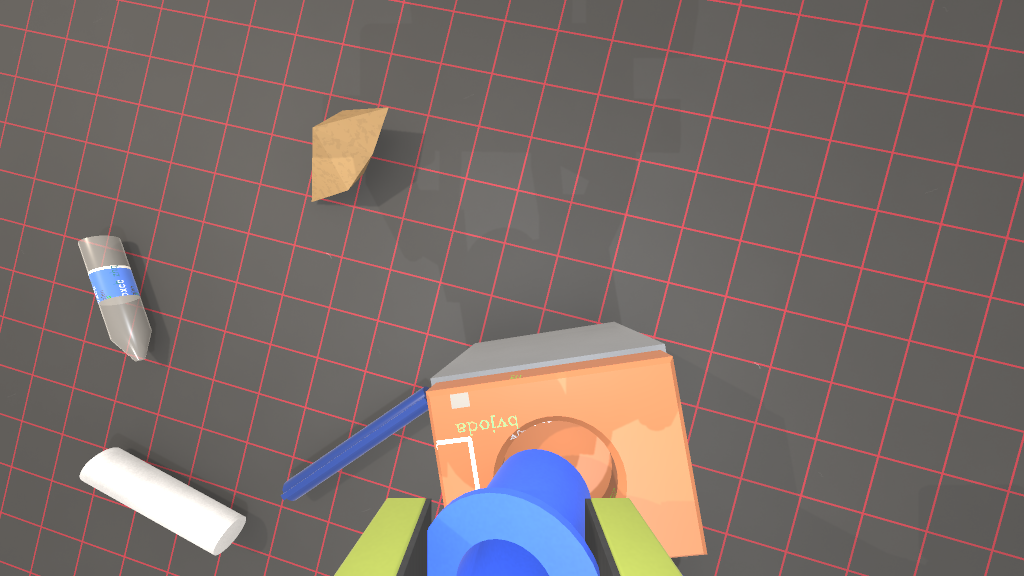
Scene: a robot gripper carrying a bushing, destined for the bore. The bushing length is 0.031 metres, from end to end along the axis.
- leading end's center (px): (540, 500)
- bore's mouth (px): (558, 482)
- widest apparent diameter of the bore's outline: 122 px
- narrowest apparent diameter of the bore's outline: 115 px
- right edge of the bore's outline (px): (619, 483)
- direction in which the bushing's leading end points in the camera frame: [0.29, 0.02, 0.96]
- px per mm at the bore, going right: 3.7
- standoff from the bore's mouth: 2.8 mm
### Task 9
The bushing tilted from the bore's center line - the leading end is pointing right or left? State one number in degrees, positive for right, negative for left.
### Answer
+12
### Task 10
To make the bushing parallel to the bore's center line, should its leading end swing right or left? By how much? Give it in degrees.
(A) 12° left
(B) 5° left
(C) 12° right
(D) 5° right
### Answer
A
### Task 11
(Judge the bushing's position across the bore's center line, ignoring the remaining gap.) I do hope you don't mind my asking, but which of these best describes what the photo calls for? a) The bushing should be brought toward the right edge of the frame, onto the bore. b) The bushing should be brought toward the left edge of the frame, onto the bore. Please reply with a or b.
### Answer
a
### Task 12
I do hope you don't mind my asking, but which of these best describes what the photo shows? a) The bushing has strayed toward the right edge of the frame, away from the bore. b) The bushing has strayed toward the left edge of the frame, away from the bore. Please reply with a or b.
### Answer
b
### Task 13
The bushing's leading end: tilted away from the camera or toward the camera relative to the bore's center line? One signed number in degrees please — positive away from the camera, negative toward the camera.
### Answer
+1
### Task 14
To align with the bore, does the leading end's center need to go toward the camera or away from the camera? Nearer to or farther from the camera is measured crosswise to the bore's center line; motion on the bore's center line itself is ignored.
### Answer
toward
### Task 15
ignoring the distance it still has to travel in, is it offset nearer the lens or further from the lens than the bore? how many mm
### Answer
further from the lens, 3.1 mm
